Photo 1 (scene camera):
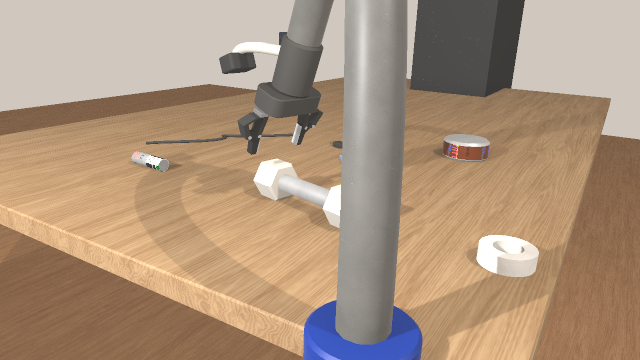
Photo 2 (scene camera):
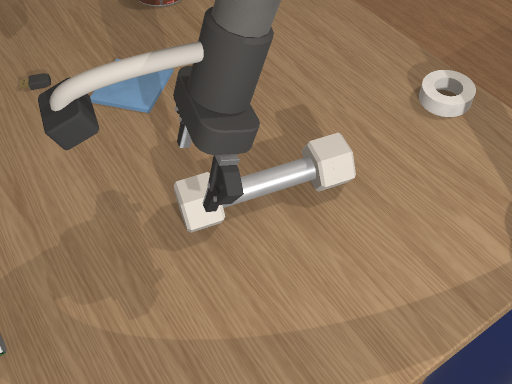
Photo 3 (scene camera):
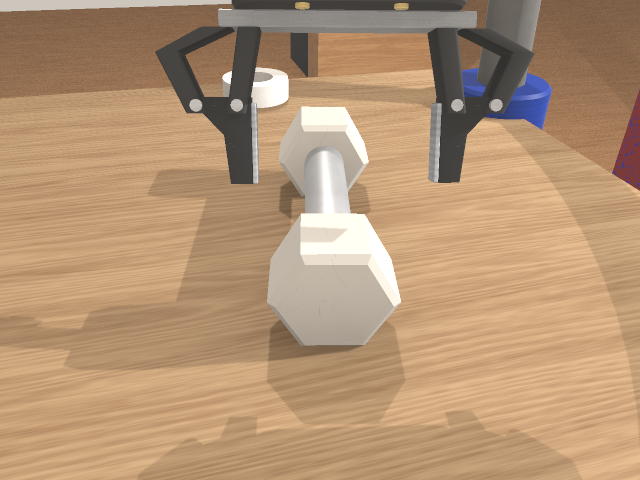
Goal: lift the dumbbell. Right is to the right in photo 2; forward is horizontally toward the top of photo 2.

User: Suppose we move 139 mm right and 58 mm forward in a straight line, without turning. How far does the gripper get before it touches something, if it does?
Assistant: All the way
